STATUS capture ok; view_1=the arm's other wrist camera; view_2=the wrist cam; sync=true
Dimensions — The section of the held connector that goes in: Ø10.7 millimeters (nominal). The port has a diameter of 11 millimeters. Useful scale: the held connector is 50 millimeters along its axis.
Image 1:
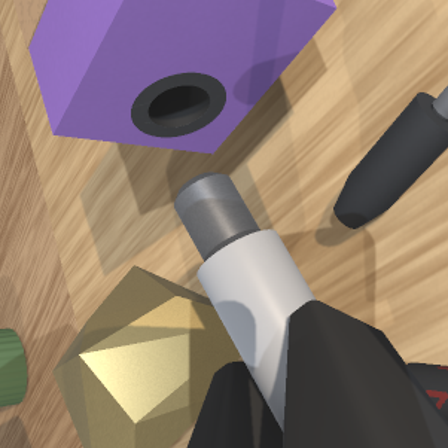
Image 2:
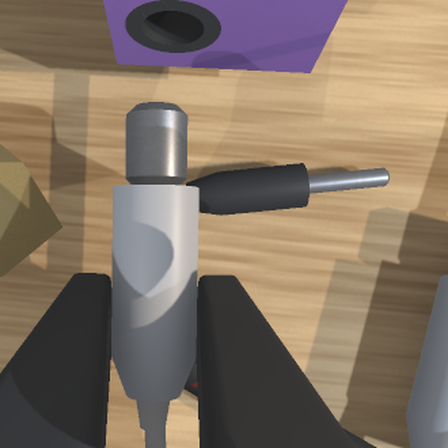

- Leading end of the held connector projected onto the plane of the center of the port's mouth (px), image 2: [163, 27]
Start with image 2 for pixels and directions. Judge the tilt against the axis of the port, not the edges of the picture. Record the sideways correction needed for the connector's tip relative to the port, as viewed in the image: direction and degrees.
Right, 4°
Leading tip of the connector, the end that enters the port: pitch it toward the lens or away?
Away
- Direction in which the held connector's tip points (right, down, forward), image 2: [0.01, -1.00, -0.05]
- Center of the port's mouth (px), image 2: [173, 28]
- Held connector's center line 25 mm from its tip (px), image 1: [269, 312]
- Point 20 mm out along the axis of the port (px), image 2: [165, 136]
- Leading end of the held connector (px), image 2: [156, 106]
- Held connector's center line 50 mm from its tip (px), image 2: [153, 391]
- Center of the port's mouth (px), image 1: [179, 107]
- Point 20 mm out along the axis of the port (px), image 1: [214, 206]
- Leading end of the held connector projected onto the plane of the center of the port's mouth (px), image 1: [173, 113]
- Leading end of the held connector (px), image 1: [198, 185]
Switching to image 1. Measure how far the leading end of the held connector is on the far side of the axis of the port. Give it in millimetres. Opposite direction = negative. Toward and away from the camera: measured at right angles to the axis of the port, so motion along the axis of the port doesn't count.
1
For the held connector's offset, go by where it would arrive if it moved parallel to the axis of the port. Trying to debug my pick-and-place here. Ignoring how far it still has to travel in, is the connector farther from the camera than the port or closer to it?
Farther
